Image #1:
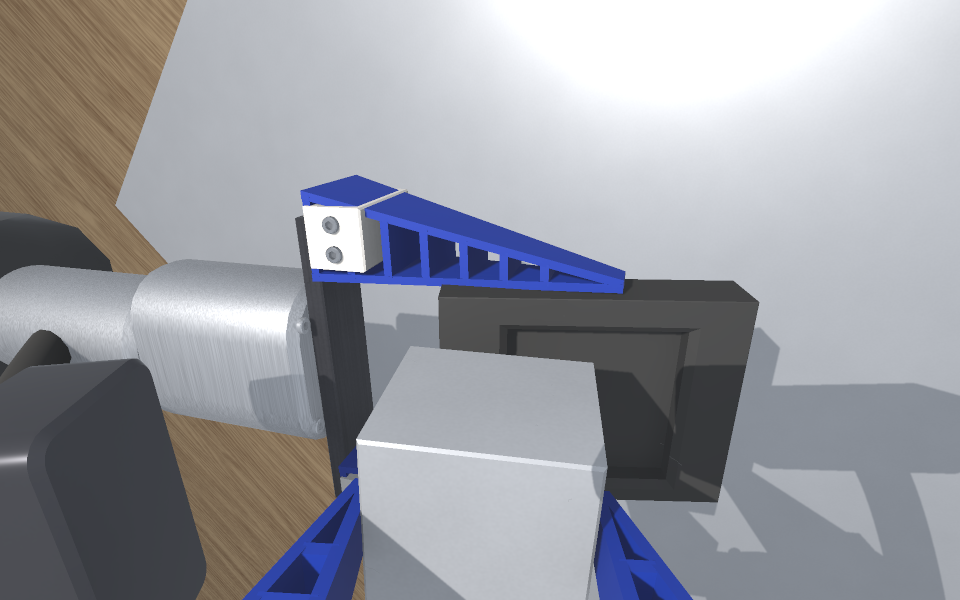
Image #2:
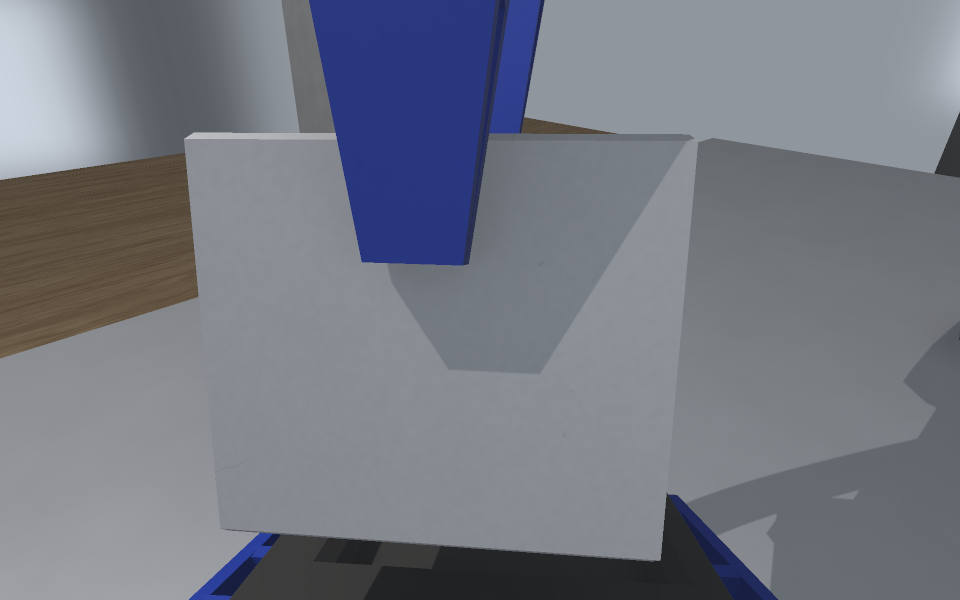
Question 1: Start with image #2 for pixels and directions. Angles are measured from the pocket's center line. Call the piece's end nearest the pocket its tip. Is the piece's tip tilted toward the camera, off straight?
No.

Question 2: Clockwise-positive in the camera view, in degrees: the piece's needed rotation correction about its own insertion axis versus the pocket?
-2°

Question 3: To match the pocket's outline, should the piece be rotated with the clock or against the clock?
against

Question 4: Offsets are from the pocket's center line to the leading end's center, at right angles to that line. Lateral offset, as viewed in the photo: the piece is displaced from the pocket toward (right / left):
Left

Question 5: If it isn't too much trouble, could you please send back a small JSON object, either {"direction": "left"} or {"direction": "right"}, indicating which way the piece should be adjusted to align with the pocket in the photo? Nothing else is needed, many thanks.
{"direction": "right"}

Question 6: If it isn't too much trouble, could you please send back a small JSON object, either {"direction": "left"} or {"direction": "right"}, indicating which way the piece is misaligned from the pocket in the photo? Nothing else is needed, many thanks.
{"direction": "left"}

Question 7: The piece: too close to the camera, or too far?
Too close
